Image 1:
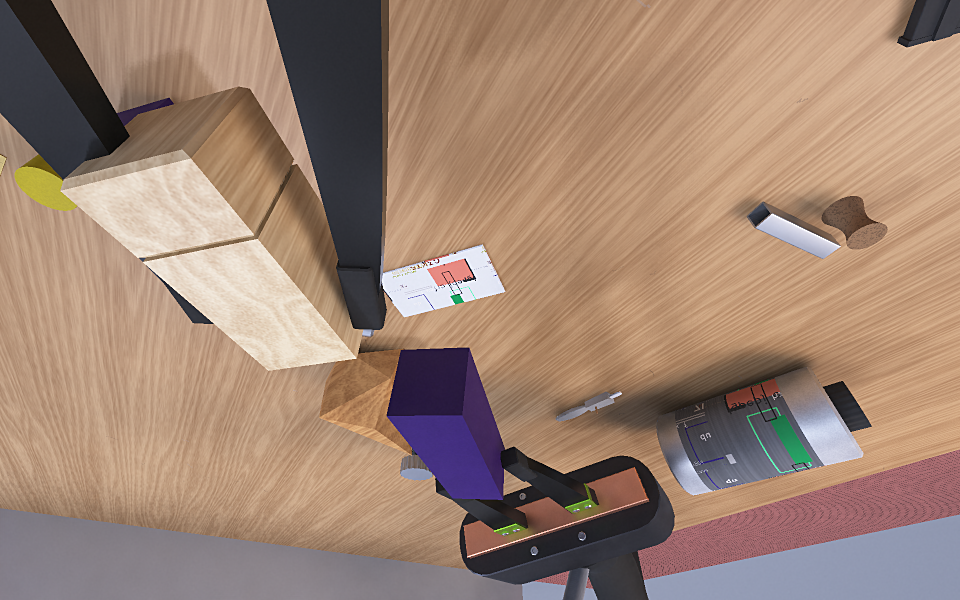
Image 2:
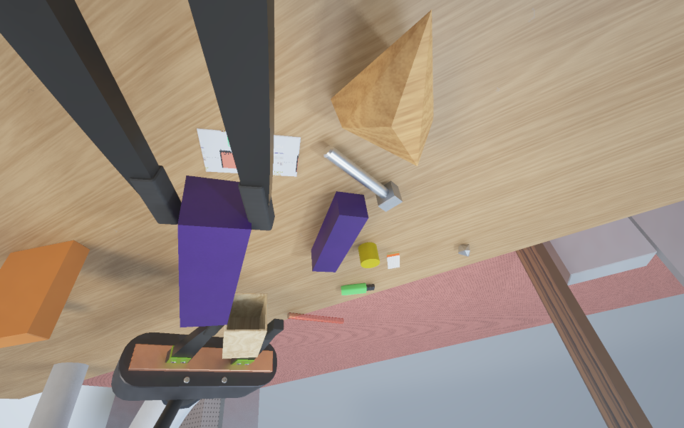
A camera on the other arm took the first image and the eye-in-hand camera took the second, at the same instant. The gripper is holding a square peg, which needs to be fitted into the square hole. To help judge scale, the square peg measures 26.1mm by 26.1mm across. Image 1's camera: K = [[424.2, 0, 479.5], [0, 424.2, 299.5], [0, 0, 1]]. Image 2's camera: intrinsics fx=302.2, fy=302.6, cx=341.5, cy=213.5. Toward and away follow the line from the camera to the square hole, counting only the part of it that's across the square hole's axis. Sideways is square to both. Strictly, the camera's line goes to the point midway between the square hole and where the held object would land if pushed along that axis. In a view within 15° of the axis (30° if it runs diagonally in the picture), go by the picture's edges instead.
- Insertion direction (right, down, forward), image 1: [-0.23, -0.64, -0.73]
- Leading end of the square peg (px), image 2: (205, 305)
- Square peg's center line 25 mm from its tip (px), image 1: (446, 411)

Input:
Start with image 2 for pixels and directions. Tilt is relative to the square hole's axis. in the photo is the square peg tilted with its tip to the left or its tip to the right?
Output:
left

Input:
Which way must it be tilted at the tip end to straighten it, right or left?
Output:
right
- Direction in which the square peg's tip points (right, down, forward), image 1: [-0.17, -0.63, -0.76]
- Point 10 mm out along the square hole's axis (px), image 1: (339, 344)
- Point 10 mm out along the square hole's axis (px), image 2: (248, 306)
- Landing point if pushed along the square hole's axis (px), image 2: (206, 321)
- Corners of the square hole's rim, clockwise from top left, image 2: (230, 294), (266, 295), (265, 329), (226, 329)

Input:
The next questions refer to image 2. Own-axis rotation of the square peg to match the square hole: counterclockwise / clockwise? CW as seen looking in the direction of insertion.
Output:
Clockwise

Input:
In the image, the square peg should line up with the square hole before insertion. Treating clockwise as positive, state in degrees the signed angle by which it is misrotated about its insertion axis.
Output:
-4°

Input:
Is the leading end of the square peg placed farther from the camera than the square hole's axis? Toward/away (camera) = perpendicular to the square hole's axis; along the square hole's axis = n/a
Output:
No

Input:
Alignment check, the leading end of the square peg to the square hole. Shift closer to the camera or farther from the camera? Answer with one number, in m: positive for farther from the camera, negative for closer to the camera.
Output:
0.0067
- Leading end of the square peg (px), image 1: (429, 380)
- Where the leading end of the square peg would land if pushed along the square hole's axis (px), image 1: (399, 333)
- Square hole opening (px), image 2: (247, 311)

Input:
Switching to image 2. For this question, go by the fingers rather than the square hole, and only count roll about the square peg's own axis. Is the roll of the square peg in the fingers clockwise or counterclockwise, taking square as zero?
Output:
Counterclockwise
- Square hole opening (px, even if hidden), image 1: (324, 326)
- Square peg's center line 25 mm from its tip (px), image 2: (208, 287)

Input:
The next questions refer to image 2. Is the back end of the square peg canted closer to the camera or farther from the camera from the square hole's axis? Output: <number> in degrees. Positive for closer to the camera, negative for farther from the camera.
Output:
-1

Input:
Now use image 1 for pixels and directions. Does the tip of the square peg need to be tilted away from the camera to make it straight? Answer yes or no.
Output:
yes

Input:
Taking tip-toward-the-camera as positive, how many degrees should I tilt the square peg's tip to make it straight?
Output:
-3 degrees
